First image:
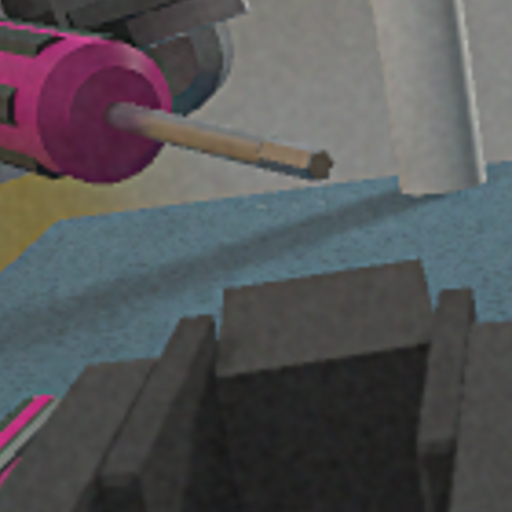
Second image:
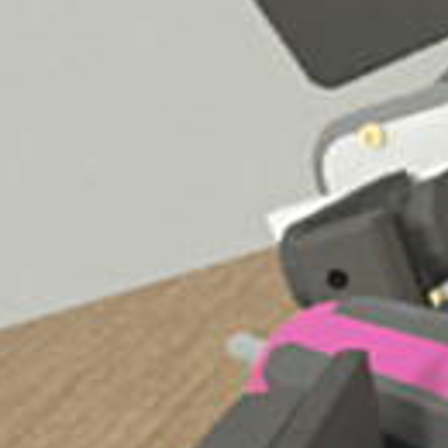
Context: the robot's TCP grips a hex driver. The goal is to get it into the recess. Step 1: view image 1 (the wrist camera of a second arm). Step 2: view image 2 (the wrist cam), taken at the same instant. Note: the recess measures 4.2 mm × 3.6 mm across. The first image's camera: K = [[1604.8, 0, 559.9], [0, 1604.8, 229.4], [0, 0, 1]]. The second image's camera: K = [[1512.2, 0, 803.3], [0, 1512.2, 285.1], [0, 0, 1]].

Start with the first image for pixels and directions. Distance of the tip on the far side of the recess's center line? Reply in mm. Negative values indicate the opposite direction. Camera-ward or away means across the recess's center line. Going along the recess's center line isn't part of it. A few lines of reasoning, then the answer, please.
The first image: tip at [320, 165], recess at [359, 359]
The second image: tip at [239, 346], recess at [337, 279]
Let g be the gap along the axis, d the offset away from the first image's camera, and s the offset to the right in the first image
s ≈ -1.8 mm
In the first image it looks 20.8 mm out along the axis: 0.4 g - 0.92 d - 0.02 s = 20.8
In the second image it looks 15.3 mm out along the axis: 0.34 g + 0.23 d + 0.91 s = 15.3
Solving: g = 50.3 mm, d = -0.7 mm
=> -0.7
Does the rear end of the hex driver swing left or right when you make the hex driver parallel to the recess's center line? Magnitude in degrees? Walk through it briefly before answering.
Tip at [320, 165]
50 mm back along its center line: [112, 114]
If it were straight, that would be at [312, 60]
The difference has a component of 201.5 px left
At about 7.72 px/mm, that's 201.5 / 7.72 = 26.1 mm
Its rear end leans asin(26.1 / 50) = 31° that way, so its tip points right
=> 31 degrees right
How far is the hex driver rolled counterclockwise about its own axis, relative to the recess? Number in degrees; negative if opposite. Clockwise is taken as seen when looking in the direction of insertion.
+6
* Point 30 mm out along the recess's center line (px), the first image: [345, 233]
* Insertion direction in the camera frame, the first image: [0.16, 0.32, -0.93]
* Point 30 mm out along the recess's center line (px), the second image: [278, 321]
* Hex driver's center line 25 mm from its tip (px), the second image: [283, 365]
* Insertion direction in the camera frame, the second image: [-0.02, -0.21, 0.98]
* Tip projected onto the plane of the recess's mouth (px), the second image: [345, 271]
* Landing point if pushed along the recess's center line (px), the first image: [334, 352]
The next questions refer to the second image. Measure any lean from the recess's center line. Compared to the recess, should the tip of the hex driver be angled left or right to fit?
Right.
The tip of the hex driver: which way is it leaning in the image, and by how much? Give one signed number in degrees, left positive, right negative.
31°
